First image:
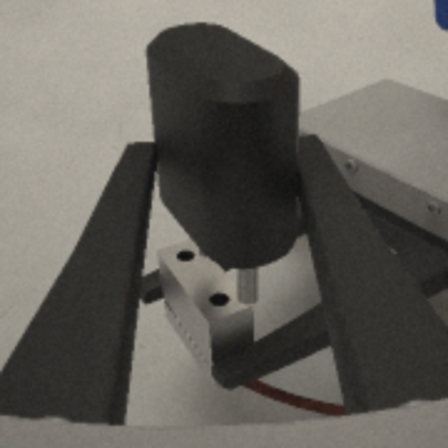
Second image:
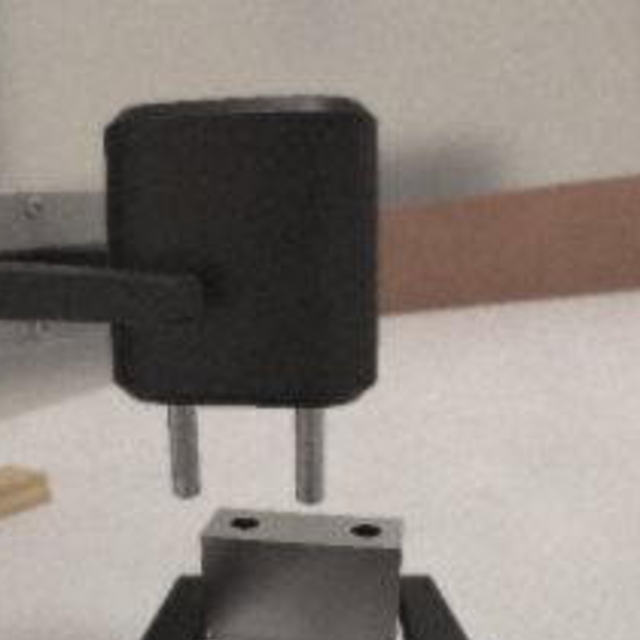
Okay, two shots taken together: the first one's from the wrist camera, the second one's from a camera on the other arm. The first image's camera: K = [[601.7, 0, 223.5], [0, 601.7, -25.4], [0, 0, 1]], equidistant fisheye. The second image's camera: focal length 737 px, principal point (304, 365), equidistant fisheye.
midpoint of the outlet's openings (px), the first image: (201, 276)
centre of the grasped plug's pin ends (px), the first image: (227, 275)
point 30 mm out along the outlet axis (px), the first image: (193, 177)
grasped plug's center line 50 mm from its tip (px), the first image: (218, 83)
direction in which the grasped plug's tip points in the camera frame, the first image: [0.04, 0.97, 0.25]
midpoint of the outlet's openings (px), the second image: (304, 527)
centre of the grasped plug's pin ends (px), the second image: (247, 498)
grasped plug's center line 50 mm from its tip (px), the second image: (239, 156)
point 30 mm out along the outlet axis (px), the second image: (305, 335)
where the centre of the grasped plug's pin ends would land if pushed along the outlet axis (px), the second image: (248, 531)
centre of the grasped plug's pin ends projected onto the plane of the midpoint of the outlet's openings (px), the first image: (228, 292)
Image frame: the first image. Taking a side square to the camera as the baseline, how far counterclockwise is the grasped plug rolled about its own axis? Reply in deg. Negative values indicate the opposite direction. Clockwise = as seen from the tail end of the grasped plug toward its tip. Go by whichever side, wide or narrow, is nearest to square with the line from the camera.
+27
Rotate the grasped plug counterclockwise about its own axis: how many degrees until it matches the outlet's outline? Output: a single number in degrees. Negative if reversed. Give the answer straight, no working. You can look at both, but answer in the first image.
-1
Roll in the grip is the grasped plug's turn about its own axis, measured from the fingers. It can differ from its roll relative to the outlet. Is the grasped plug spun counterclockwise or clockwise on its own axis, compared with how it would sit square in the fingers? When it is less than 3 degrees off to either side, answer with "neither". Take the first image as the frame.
counterclockwise
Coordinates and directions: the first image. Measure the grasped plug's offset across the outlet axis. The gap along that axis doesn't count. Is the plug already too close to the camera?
Yes
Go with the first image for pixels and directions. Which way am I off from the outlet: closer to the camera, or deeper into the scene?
Closer to the camera.
